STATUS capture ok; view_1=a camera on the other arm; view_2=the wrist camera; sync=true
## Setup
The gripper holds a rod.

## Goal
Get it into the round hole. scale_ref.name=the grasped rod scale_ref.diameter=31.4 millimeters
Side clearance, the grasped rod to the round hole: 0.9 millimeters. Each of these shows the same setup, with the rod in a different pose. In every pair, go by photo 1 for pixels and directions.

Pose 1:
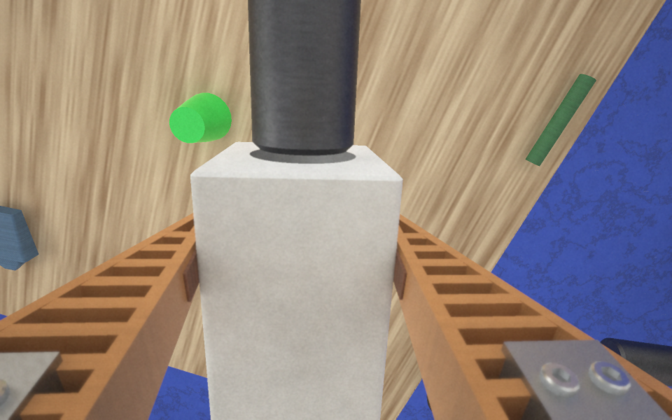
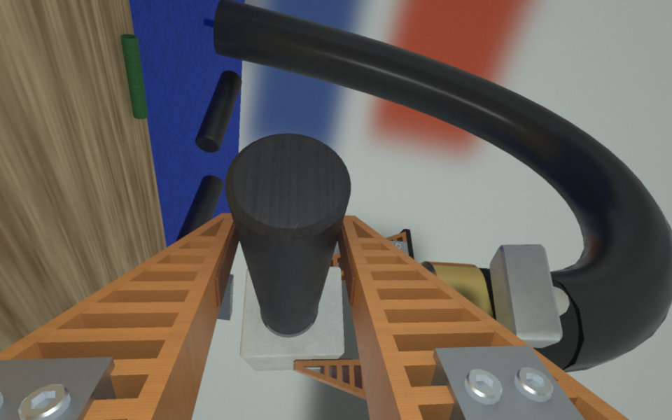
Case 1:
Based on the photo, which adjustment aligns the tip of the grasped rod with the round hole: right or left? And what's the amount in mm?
0.0 mm
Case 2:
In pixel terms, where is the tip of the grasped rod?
(303, 148)
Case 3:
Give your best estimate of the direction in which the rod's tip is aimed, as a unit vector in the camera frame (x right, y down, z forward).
[-0.04, 0.95, 0.30]

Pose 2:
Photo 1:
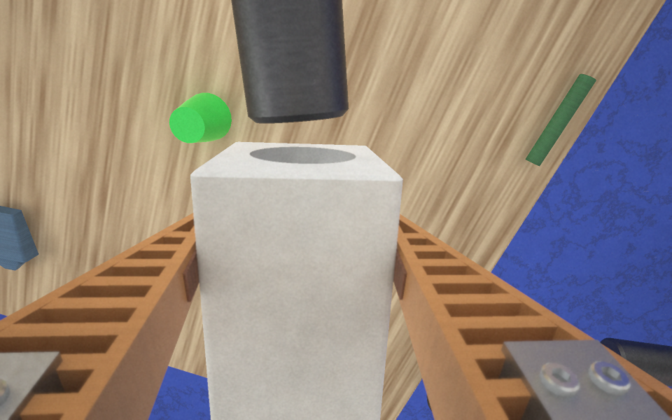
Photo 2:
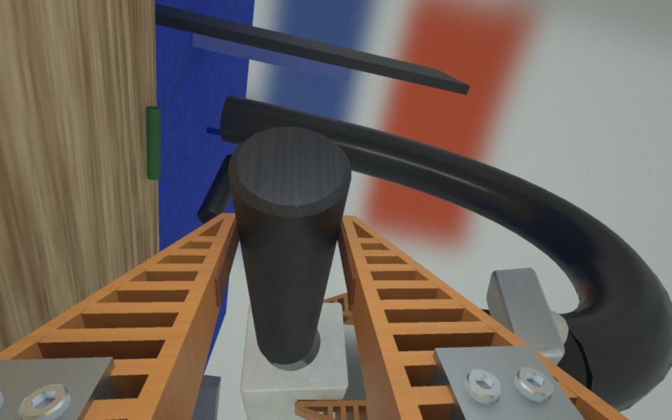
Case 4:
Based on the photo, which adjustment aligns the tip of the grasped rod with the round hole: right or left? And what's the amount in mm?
1.3 mm right
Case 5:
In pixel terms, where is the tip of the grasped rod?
(299, 118)
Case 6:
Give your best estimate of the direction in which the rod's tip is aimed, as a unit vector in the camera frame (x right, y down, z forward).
[0.07, 0.95, 0.31]

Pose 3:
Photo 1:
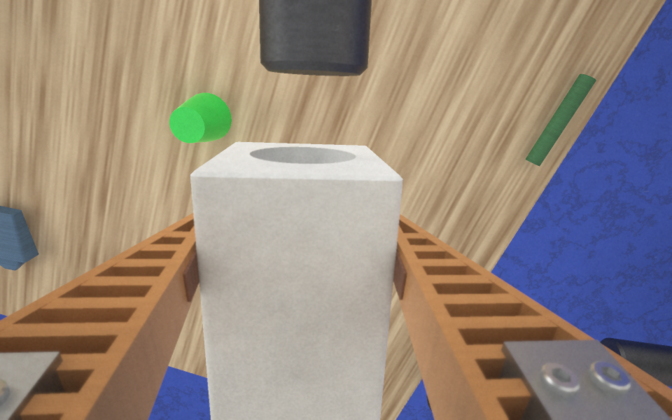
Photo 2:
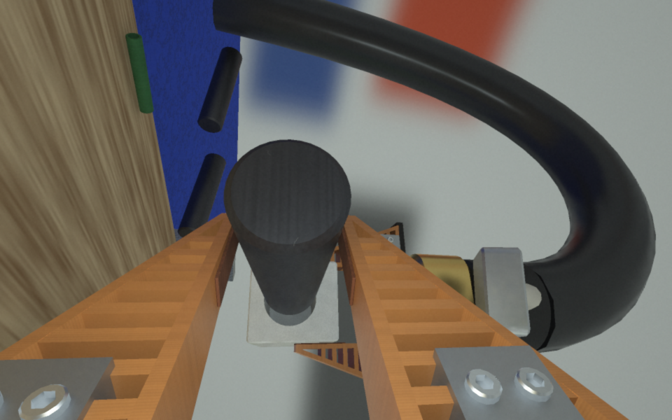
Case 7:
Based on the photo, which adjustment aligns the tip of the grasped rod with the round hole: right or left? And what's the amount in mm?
3.0 mm left
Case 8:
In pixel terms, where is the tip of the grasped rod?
(314, 73)
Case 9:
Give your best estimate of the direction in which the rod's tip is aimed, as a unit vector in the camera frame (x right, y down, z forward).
[-0.04, 0.95, 0.30]

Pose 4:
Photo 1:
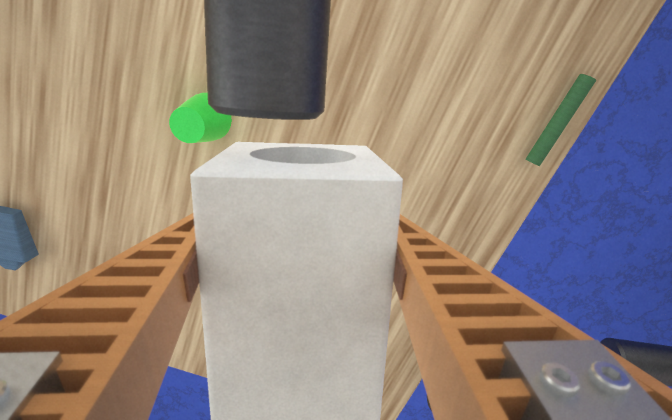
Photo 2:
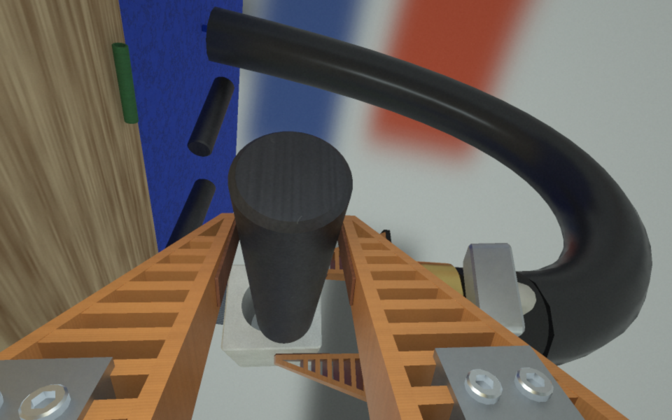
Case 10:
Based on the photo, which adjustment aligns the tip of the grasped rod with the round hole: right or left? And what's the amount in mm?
10.5 mm right
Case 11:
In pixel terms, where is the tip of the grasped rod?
(267, 114)
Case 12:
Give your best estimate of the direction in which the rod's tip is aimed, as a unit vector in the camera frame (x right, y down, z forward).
[-0.07, 0.95, 0.32]
